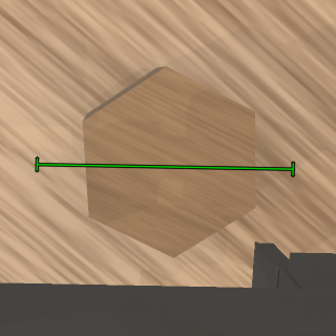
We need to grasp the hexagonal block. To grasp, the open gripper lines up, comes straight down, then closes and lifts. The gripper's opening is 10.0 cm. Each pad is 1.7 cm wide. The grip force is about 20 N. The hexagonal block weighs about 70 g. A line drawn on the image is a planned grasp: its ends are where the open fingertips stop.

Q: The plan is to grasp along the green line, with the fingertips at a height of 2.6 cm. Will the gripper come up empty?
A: No.
